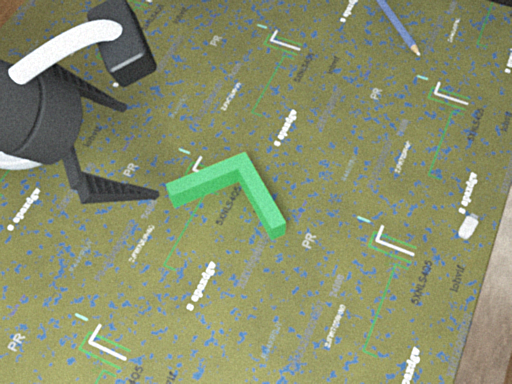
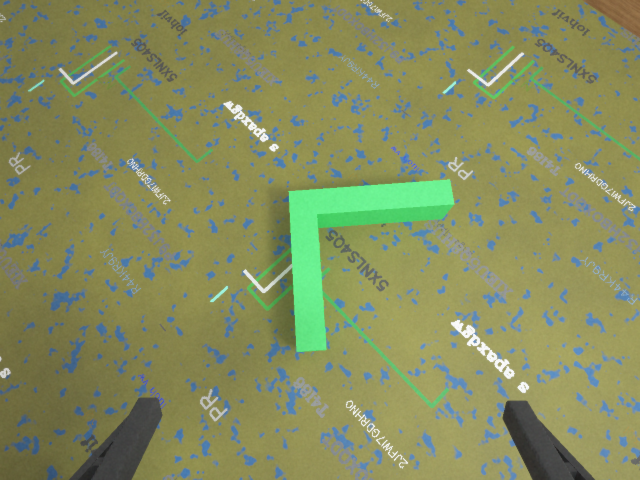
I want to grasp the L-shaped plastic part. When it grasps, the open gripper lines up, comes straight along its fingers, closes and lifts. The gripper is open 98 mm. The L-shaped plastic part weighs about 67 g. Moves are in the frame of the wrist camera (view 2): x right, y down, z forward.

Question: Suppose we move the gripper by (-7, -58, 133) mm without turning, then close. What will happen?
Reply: It's held firmly, and lifts cleanly.

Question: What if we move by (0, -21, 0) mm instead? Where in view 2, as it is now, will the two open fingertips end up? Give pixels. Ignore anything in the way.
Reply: (162, 333) and (504, 334)

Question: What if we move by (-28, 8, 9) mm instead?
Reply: (82, 418) and (398, 421)

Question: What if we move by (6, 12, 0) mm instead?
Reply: (181, 449) and (524, 453)

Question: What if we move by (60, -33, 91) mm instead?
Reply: (347, 268) and (537, 268)

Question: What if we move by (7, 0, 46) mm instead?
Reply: (223, 358) and (466, 359)

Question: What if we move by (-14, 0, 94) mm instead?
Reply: (205, 331) and (392, 331)
